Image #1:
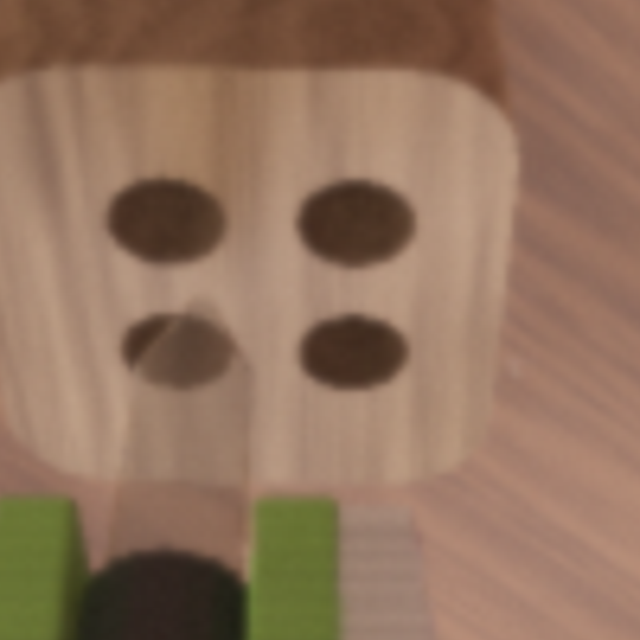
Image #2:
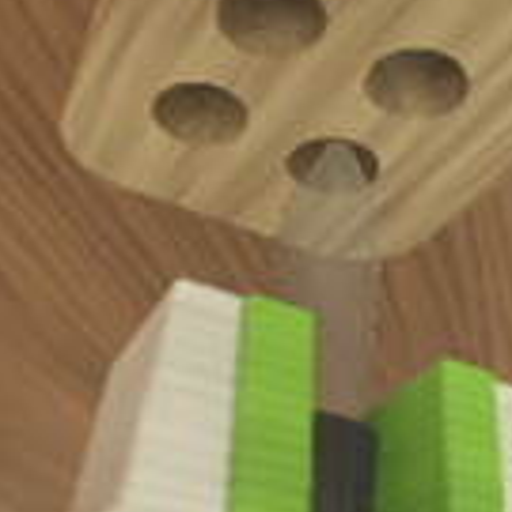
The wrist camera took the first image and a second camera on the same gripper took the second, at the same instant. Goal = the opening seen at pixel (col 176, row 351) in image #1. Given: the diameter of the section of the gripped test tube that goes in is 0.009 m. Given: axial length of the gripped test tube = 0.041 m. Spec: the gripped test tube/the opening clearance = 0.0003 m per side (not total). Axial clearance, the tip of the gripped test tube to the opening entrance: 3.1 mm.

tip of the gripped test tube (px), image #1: [202, 307]
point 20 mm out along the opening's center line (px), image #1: [152, 558]
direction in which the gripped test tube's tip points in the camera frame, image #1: [0.01, -0.55, 0.83]
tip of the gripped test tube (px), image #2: [339, 148]
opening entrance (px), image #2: [416, 85]
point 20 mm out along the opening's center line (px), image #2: [416, 272]
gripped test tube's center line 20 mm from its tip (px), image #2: [318, 344]
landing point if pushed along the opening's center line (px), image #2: [340, 124]
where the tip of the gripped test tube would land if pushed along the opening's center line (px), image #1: [205, 279]

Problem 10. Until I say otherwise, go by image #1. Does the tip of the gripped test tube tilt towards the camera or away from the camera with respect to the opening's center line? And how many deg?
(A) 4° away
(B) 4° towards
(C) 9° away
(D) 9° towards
A

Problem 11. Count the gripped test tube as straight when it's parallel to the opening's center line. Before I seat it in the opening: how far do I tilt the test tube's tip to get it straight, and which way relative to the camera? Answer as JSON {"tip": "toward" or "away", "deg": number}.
{"tip": "toward", "deg": 4}

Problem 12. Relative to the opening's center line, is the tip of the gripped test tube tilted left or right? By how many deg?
0°

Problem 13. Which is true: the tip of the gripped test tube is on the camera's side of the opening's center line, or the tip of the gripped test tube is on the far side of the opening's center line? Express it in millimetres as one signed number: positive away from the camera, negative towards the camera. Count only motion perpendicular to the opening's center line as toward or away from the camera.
-8.9

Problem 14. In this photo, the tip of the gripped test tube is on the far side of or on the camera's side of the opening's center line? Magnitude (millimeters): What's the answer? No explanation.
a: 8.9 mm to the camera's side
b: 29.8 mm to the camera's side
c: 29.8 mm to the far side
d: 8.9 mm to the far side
a
